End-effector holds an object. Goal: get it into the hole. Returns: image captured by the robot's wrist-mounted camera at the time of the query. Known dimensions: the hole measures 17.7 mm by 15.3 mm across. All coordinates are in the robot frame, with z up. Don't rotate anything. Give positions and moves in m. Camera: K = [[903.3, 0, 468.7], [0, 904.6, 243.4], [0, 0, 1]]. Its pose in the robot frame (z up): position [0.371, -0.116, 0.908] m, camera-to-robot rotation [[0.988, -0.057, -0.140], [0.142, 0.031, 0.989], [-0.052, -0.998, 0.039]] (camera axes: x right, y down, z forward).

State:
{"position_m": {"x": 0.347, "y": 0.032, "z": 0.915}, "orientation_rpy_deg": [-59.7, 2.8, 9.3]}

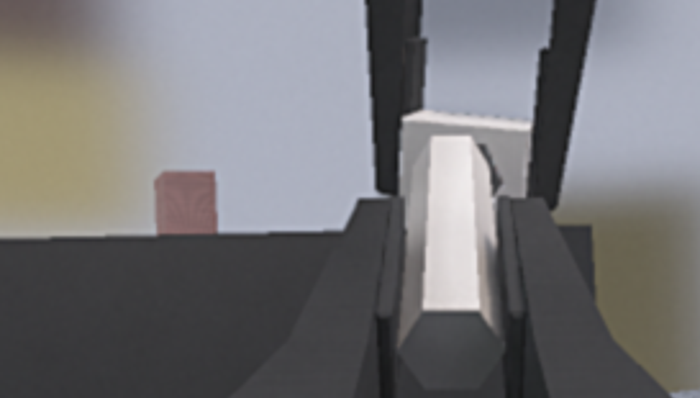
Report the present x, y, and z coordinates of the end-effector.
{"x": 0.347, "y": 0.032, "z": 0.915}
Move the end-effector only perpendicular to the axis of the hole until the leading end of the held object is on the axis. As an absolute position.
{"x": 0.347, "y": 0.033, "z": 0.911}
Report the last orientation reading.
[-59.7, 2.8, 9.3]
